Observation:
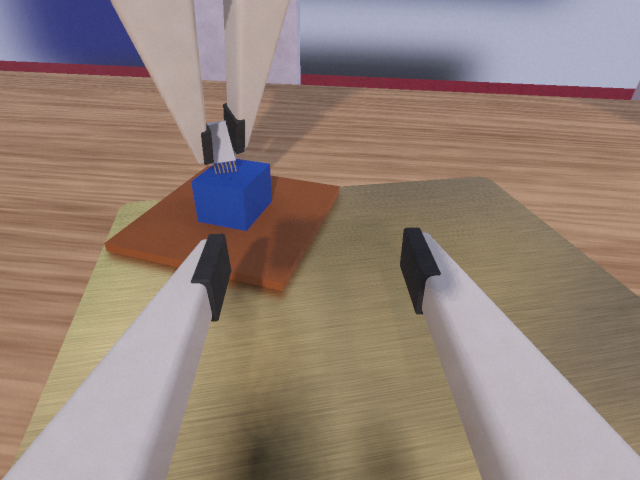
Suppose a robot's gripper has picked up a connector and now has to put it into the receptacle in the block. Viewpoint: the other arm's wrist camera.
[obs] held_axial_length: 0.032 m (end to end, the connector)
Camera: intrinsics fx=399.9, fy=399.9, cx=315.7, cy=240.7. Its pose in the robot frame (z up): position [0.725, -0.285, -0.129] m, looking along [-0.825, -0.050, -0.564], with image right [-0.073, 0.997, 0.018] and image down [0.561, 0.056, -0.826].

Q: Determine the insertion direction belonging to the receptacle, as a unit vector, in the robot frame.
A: [0.00, 0.00, -1.00]
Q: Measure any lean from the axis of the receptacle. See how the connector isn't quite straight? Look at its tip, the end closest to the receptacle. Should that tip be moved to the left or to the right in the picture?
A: Left
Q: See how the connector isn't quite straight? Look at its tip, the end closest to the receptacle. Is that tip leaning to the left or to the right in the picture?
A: Right
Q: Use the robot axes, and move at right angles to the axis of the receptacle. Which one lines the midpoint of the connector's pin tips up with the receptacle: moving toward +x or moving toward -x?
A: +x
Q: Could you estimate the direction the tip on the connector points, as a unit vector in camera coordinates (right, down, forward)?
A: [0.13, 0.82, 0.56]
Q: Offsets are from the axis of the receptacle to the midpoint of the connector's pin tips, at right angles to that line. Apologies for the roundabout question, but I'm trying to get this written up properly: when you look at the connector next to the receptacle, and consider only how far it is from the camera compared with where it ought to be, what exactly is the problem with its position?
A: It's too far from the camera
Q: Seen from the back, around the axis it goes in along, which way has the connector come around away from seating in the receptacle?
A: Counterclockwise
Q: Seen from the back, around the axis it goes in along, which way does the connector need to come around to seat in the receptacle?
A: Clockwise
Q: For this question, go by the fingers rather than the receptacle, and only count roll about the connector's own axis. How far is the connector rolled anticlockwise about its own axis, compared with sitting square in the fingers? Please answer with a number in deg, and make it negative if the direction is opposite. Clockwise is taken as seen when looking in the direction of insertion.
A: -31
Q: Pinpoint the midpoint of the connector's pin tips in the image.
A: x=226, y=172
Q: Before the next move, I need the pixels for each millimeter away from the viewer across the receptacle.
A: 0.7
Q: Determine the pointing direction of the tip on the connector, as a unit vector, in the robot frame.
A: [-0.01, 0.15, -0.99]
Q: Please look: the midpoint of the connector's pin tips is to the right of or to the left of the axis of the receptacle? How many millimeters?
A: 2.9 mm right
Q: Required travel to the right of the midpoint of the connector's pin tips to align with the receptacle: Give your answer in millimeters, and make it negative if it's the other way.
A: -2.9
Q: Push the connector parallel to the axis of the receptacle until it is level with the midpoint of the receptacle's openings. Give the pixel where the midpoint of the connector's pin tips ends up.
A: x=226, y=174
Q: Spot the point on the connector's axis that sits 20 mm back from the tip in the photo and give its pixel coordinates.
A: x=217, y=142
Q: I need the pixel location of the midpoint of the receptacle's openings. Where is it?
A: x=222, y=177
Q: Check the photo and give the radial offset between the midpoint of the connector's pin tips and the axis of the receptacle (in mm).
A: 5.2
